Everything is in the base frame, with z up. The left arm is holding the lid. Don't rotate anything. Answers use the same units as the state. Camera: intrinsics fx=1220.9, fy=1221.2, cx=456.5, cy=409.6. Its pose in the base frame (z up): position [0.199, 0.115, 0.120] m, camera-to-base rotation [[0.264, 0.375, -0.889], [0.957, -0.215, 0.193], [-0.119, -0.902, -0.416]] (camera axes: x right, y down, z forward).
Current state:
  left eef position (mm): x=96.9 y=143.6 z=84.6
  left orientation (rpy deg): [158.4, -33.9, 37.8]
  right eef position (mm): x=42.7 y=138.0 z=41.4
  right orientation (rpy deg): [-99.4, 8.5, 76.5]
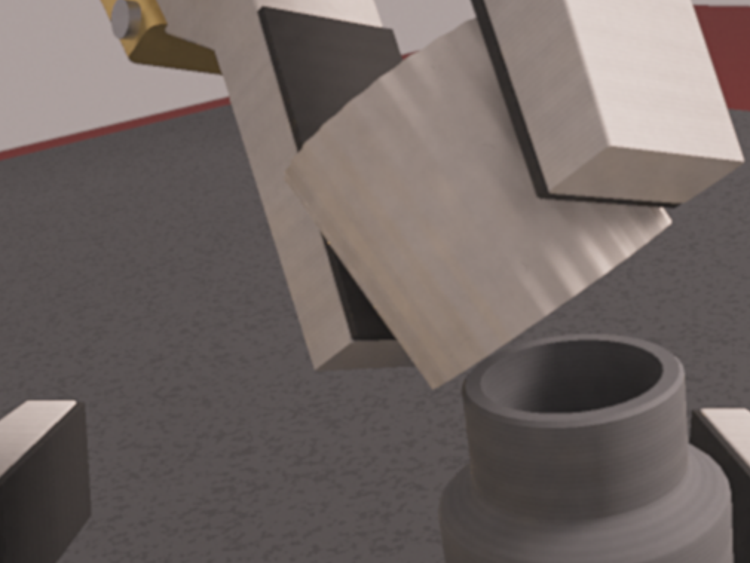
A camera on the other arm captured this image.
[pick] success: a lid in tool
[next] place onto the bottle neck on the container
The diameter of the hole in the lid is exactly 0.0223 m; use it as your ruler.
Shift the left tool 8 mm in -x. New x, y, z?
x=88.9 y=143.6 z=84.6
